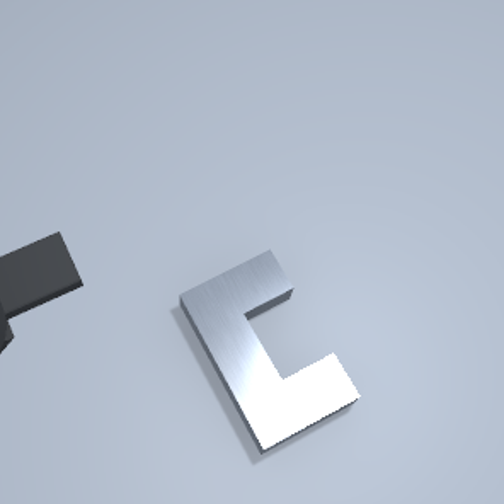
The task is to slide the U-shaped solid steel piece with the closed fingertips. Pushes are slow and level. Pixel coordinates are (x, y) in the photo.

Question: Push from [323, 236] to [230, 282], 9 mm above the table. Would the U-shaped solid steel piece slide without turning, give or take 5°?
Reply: No.
